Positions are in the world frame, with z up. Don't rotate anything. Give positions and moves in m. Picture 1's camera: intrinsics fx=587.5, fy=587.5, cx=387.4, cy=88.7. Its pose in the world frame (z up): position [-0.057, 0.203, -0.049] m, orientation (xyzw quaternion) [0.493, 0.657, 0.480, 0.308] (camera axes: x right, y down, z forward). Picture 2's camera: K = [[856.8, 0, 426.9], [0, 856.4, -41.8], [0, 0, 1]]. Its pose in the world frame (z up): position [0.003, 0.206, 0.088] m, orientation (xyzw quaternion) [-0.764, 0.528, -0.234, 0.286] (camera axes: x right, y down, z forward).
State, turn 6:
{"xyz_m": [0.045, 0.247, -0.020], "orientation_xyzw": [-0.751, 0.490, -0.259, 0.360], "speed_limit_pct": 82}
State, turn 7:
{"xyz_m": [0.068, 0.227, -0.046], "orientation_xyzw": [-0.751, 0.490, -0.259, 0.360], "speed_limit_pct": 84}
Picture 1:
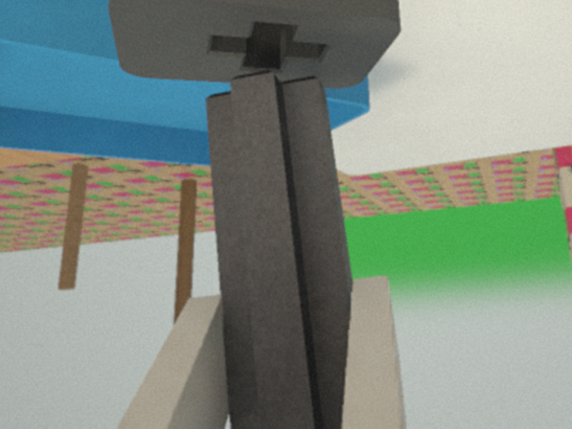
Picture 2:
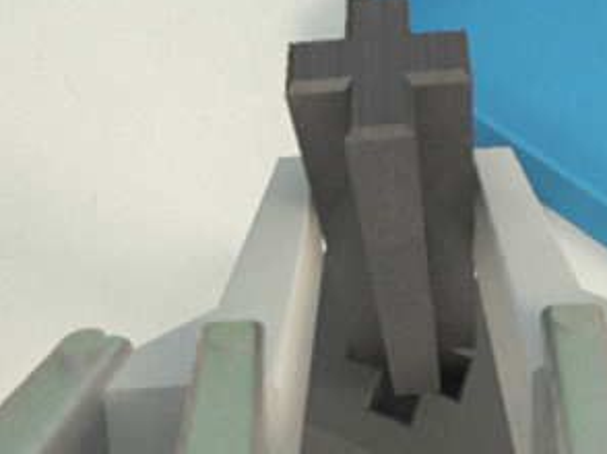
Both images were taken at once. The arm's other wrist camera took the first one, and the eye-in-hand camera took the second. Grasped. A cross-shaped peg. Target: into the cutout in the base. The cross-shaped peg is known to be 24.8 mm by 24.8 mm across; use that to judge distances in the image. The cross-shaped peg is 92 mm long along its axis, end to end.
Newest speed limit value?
84%
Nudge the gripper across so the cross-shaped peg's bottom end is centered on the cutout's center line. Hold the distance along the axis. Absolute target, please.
[0.066, 0.227, -0.046]
